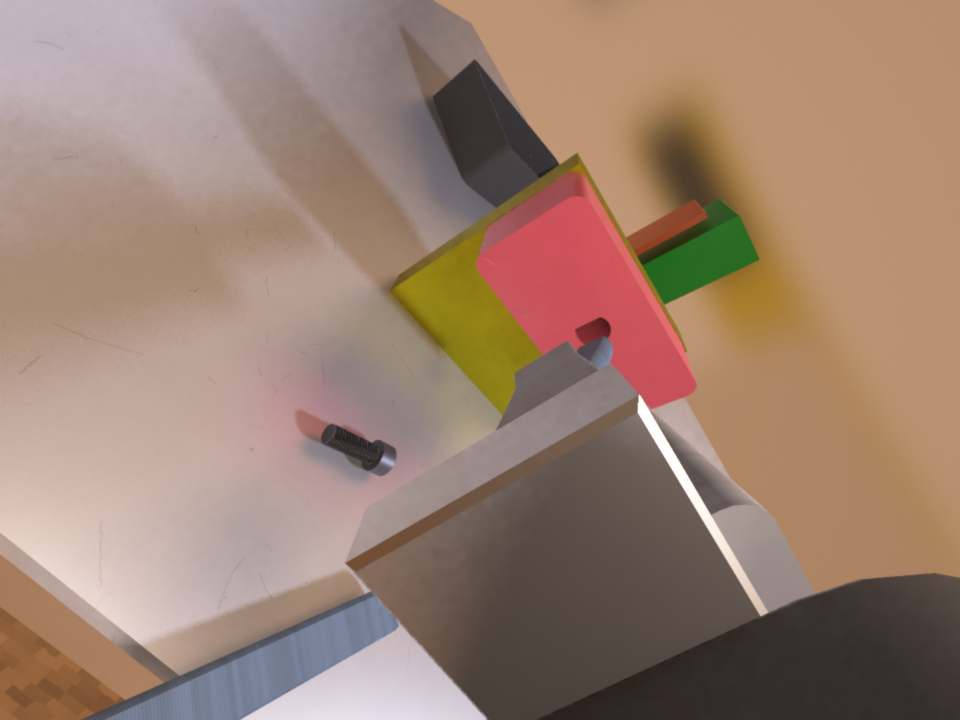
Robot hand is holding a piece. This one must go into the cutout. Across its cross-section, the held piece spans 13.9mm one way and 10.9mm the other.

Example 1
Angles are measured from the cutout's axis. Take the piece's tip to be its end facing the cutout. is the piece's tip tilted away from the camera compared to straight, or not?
yes
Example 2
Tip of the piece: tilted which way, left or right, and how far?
10° to the right
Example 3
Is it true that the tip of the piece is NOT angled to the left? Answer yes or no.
yes
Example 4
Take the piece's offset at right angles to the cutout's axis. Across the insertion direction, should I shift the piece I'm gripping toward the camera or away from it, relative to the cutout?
I should shift it away from the camera.
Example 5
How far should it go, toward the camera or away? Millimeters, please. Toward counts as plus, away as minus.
-2.5 mm
